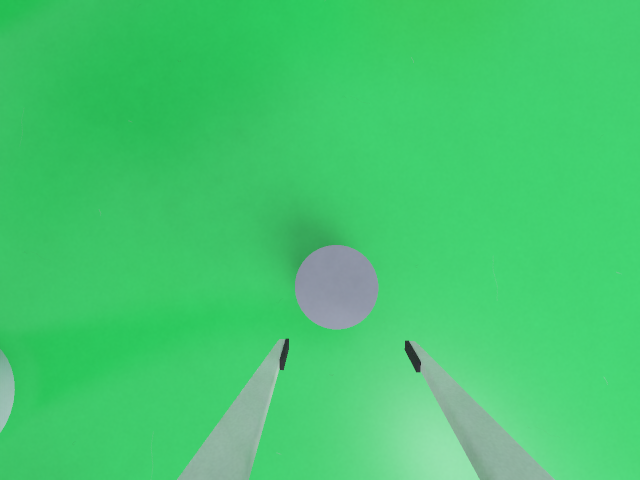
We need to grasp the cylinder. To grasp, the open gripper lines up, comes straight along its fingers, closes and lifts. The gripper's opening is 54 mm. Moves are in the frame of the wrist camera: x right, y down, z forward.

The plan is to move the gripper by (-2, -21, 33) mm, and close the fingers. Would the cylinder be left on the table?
No

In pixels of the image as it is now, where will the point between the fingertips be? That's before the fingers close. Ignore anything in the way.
(337, 286)

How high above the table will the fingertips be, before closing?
42 mm

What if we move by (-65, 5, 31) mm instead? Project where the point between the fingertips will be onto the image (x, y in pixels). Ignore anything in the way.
(229, 331)

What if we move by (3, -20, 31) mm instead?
(346, 289)
